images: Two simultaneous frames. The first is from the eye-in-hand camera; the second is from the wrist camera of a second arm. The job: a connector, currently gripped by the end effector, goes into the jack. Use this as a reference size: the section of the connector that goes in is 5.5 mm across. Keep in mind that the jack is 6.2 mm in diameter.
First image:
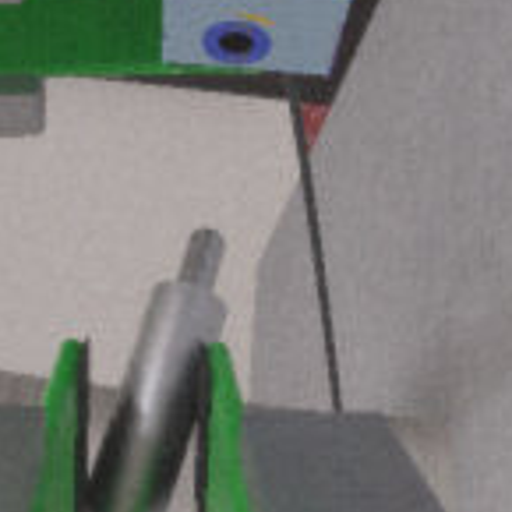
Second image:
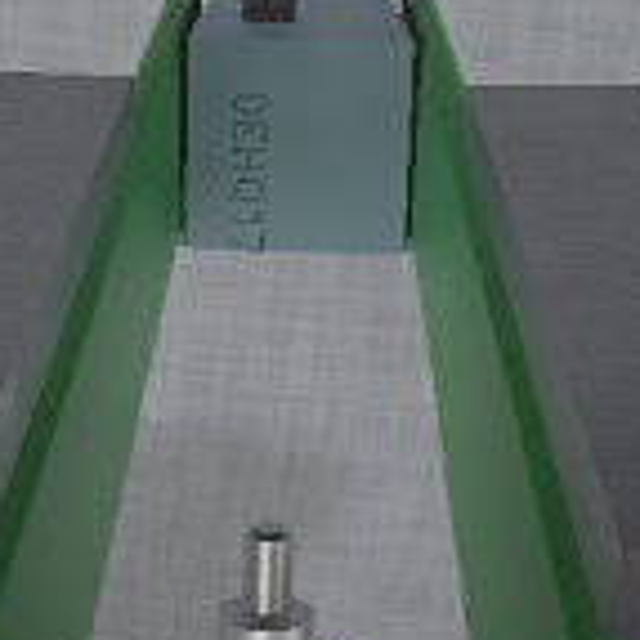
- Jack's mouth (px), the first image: [236, 43]
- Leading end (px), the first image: [210, 234]
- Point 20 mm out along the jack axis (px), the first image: [231, 142]
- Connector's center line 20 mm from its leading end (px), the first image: [172, 357]
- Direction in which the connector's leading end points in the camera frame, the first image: [0.30, -0.85, 0.44]
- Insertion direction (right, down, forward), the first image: [0.11, -0.88, 0.46]
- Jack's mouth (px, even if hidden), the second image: [264, 216]
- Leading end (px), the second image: [269, 527]
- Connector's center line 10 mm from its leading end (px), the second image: [266, 604]
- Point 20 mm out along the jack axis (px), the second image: [260, 385]
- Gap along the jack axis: 37 mm
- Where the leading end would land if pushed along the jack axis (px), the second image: [278, 224]
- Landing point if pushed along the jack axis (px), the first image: [222, 36]
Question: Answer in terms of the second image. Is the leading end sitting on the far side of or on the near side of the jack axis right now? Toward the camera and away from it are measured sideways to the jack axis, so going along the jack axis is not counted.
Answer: Near side
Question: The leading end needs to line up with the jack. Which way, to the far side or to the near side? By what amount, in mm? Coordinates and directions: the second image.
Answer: 3 mm to the far side
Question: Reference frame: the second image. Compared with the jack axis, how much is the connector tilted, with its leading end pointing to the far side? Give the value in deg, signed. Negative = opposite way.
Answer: 12
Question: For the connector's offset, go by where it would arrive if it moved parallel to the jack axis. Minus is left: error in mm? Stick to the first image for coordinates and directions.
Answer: -2 mm
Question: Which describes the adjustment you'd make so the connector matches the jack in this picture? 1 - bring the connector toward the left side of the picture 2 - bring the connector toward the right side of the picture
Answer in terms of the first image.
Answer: 2
